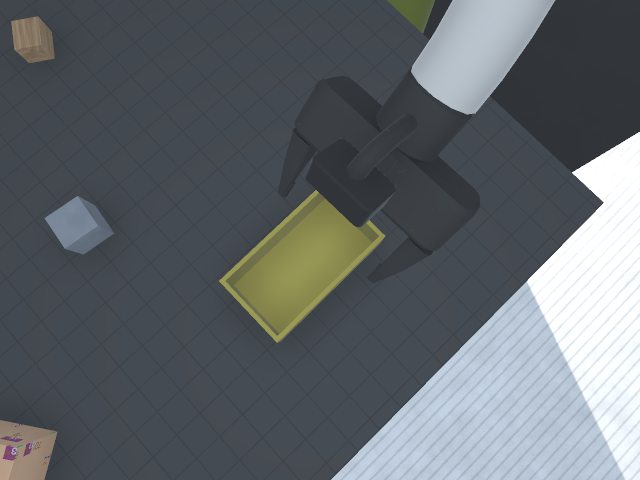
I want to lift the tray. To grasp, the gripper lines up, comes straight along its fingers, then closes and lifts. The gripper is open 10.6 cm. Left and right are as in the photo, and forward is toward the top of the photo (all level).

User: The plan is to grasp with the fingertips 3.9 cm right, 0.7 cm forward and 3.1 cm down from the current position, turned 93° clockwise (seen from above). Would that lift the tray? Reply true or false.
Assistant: false
